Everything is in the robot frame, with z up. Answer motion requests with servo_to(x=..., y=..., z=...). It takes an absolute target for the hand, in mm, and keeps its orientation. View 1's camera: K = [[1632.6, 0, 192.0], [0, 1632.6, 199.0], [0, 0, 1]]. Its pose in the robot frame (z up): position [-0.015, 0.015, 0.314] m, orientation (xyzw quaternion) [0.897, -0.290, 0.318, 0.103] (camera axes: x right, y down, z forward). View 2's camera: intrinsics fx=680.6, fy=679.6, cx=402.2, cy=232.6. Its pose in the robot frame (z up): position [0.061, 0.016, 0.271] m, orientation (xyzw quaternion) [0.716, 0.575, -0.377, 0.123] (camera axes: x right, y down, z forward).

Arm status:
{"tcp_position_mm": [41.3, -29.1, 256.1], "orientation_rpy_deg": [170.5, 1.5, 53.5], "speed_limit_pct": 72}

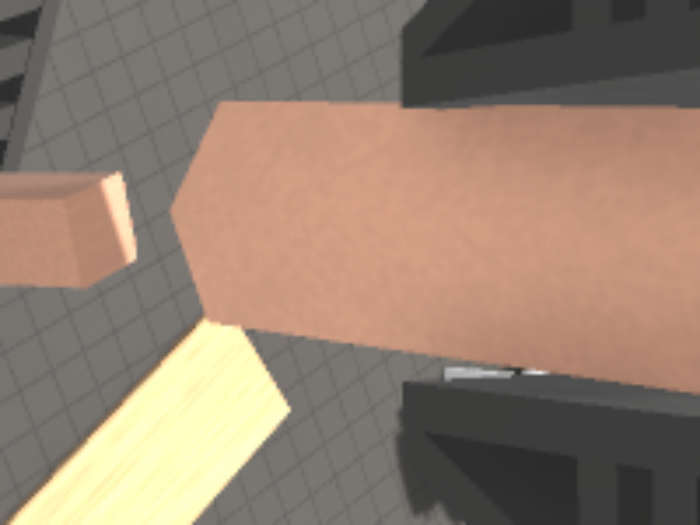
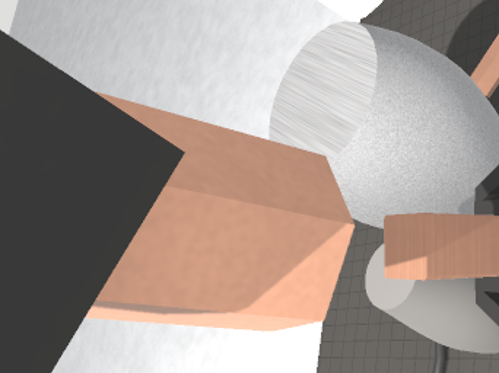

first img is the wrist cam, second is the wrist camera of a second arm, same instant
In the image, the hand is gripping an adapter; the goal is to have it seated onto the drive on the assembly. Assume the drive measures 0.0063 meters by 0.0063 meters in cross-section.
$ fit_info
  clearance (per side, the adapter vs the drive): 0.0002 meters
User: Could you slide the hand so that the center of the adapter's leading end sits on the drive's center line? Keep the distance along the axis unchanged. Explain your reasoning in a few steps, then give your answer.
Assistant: Now at [41.3, -29.1, 256.1]
Move by [-0.3, -1.3, -0.1]
x: 41.3 - 0.3 = 41.0
y: -29.1 - 1.3 = -30.4
z: 256.1 - 0.1 = 256.0
Answer: servo_to(x=41.0, y=-30.4, z=256.0)
